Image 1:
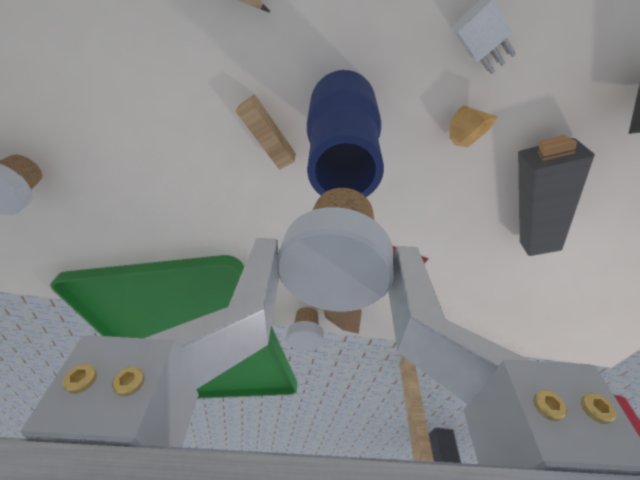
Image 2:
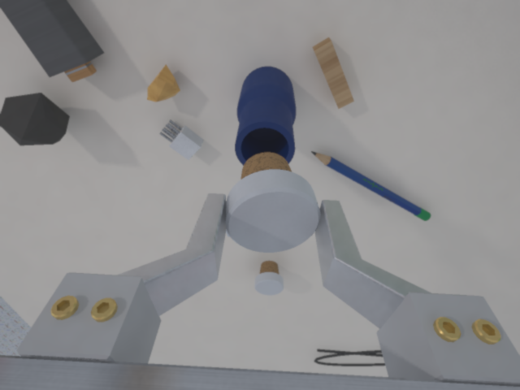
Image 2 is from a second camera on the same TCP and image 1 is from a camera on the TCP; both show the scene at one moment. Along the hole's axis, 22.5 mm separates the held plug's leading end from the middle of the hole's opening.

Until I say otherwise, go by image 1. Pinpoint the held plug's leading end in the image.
[343, 213]
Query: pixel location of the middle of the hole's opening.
[345, 171]
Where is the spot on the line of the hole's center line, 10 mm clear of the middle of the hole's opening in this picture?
[345, 185]
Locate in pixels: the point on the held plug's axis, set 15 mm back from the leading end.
[338, 242]
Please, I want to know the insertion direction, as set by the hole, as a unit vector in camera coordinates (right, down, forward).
[0.04, -0.66, 0.75]
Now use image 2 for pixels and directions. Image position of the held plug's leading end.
[265, 172]
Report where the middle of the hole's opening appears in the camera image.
[264, 149]
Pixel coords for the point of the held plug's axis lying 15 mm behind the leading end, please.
[269, 197]
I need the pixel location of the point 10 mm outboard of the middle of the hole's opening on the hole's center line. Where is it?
[264, 161]
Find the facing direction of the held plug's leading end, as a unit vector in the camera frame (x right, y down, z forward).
[-0.07, -0.67, 0.74]
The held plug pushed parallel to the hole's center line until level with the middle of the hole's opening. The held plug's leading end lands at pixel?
[266, 144]
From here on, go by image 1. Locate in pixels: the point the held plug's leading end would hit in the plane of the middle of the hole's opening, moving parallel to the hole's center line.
[342, 178]
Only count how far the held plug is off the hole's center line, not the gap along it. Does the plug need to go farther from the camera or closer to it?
Closer to the camera, by 2.8 mm.
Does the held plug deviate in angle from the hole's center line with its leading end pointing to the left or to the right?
right
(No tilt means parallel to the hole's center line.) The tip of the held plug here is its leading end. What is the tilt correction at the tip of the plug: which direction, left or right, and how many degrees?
Left, 6°
